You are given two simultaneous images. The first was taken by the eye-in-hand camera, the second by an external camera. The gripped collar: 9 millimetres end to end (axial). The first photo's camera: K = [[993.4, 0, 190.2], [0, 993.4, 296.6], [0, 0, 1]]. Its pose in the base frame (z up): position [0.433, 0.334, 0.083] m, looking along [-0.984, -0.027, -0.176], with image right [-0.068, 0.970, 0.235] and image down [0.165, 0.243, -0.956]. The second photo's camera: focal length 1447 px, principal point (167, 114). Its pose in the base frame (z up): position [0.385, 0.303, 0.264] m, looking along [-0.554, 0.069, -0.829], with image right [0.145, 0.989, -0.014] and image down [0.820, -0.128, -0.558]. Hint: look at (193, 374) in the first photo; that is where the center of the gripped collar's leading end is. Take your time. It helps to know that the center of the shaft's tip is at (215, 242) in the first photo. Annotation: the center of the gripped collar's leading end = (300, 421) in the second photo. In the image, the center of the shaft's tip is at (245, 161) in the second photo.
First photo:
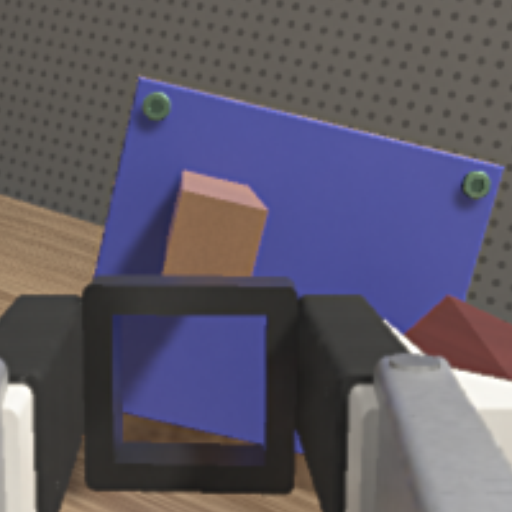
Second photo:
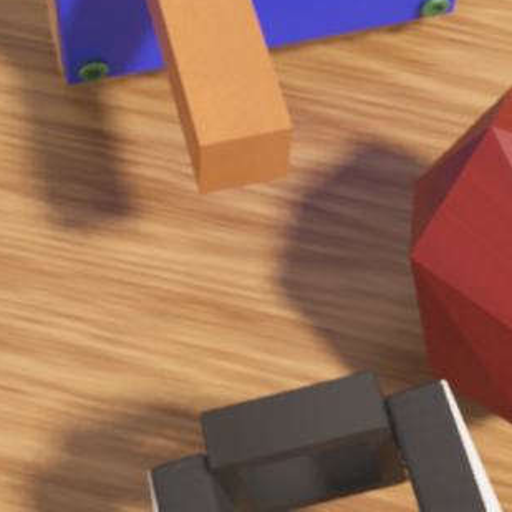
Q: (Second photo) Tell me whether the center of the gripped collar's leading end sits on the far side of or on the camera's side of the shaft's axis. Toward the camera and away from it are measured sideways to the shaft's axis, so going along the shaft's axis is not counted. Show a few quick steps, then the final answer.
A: Leading end at (300, 421), shaft at (245, 161)
Gap along the axis ≈ 40.1 mm
Pushed straight on, it lands at (237, 204)
Its miss has a component of 38.7 px away from the camera
Scale that way ≈ 2.97 px/mm
Offset = 38.7 / 2.97 = 13.0 mm
Answer: far side

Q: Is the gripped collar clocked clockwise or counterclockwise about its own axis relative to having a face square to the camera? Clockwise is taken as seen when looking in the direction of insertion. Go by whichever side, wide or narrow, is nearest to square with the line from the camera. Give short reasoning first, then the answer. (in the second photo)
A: Across its leading end, its midline runs from (216, 441) to (385, 400)
Square to the camera, that would run from (215, 439) to (386, 403)
So it's rolled about 5° counterclockwise
Answer: counterclockwise

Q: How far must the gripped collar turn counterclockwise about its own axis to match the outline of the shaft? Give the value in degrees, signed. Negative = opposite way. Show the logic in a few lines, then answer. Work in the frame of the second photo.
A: Across its leading end, its midline runs from (216, 441) to (385, 400)
Matched to the shaft, that would run from (214, 434) to (385, 407)
So it's rolled about 14° counterclockwise
Answer: -14

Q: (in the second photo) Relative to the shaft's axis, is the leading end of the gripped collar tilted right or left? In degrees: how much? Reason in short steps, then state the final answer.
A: Leading end at (300, 421)
10 mm back along its center line: (314, 482)
If it were straight, that would be at (318, 481)
The difference has a component of 4.2 px left
At about 6.58 px/mm, that's 4.2 / 6.58 = 0.6 mm
Its tail end leans asin(0.6 / 10) = 3° that way, so its leading end points right
Answer: right, 3 deg
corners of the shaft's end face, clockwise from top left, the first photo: (182, 189), (268, 210), (246, 294), (162, 274)
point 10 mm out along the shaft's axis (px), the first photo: (216, 250)
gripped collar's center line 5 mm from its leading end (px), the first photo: (191, 383)
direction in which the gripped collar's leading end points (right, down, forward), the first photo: [0.06, -0.17, 0.98]
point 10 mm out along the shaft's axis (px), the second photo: (260, 213)
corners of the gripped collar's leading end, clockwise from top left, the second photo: (197, 412), (374, 367), (395, 429), (234, 468)
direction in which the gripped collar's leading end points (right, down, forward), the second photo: [-0.16, -0.82, 0.56]
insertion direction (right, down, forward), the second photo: [-0.22, -0.81, 0.55]
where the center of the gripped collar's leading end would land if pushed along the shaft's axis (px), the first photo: (191, 315)
